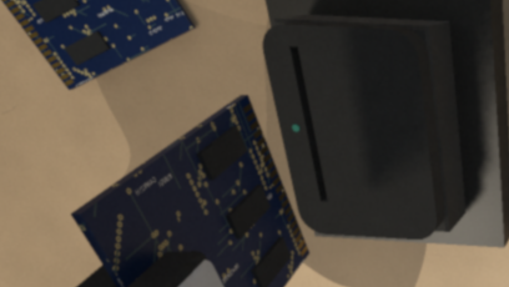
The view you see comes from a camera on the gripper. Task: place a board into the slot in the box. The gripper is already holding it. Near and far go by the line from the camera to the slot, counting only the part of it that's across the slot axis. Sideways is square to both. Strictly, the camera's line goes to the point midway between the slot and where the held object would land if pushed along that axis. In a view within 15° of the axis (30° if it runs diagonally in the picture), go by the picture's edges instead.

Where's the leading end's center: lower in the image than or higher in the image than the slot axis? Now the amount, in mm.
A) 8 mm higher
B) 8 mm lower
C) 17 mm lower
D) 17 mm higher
B
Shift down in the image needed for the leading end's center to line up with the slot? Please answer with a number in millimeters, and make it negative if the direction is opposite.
-8
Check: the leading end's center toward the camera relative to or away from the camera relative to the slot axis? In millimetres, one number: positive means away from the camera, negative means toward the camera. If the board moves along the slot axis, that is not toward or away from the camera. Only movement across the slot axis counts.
-2
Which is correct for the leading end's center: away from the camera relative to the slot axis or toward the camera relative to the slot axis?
toward
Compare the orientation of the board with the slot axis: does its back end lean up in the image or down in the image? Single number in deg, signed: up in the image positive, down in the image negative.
-10.0
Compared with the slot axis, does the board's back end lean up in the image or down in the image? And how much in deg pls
down, 10.0 deg
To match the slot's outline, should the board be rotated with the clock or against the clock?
with
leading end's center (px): (278, 180)
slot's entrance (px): (309, 128)
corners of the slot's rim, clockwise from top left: (289, 46), (297, 46), (328, 201), (320, 201)
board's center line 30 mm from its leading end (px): (215, 244)
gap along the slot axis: 29 mm
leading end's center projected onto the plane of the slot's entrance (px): (333, 151)
